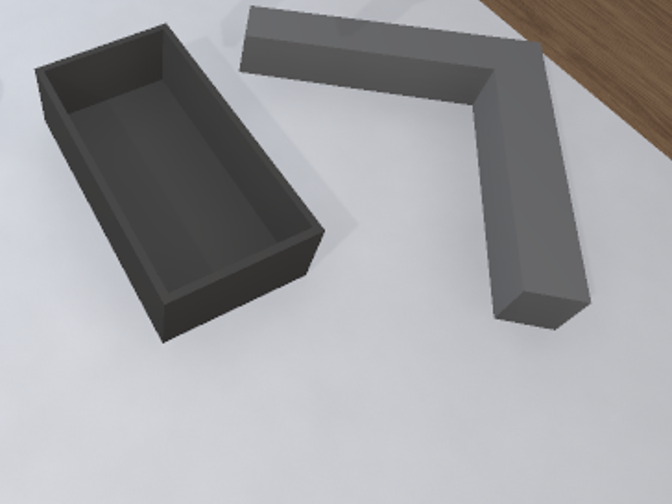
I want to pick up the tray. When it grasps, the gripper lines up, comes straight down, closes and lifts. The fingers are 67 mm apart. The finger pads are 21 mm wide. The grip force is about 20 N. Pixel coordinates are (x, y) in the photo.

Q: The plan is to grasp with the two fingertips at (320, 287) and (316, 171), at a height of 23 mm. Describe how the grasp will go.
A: It slips out as the fingers close.
